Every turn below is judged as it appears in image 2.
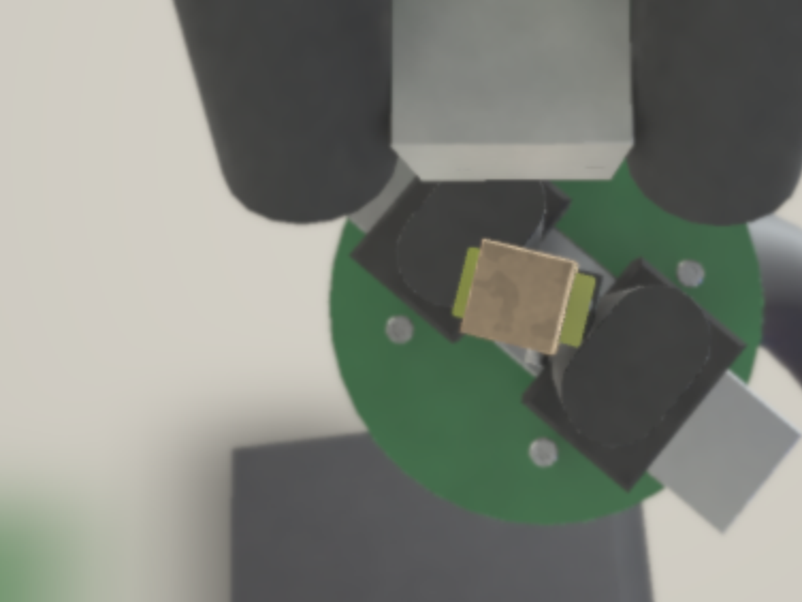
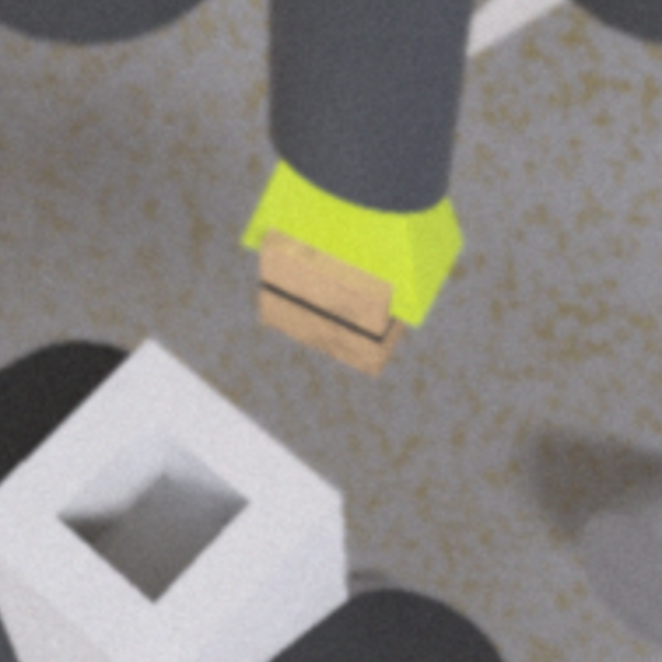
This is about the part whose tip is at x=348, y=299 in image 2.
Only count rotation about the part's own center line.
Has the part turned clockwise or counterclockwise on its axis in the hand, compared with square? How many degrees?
26° clockwise
